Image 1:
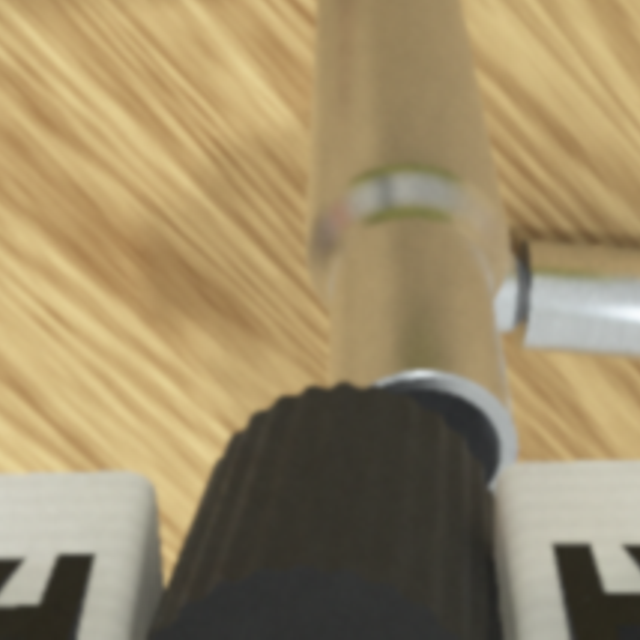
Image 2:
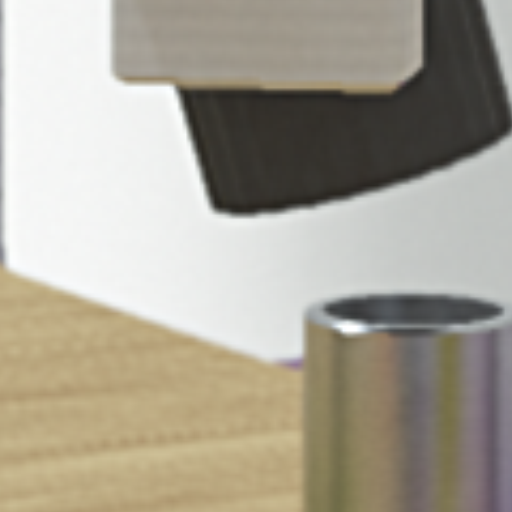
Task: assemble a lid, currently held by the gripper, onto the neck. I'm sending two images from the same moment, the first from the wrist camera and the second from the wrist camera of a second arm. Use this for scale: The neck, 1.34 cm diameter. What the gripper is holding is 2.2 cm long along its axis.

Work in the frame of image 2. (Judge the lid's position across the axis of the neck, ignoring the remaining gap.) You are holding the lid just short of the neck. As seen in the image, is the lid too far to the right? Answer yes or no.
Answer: No
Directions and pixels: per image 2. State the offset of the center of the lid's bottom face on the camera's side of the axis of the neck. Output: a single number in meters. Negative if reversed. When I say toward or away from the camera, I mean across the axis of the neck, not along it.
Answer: 0.0047
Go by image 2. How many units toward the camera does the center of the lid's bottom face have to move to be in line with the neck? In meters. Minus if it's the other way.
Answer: -0.0047
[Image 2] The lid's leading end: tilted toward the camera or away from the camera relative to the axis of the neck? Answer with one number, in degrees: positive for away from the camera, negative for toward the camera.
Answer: 3
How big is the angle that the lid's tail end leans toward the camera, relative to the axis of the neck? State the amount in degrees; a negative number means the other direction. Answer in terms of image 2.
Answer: 3
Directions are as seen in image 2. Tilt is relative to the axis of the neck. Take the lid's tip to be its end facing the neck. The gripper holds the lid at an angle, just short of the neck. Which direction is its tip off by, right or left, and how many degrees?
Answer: Right, 16 degrees
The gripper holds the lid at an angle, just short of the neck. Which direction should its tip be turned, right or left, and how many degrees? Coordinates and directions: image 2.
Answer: Left, 16 degrees
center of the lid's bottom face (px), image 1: (349, 526)
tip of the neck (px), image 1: (422, 454)
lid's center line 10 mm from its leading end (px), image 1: (334, 615)
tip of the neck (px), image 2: (413, 309)
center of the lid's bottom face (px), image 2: (363, 166)
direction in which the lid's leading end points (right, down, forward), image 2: [0.26, 0.95, 0.20]
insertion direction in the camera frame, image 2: [-0.02, 0.99, 0.15]
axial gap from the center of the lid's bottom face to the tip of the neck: 0.0094 m
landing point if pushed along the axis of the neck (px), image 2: (362, 323)
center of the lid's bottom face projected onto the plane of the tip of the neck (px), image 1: (349, 426)
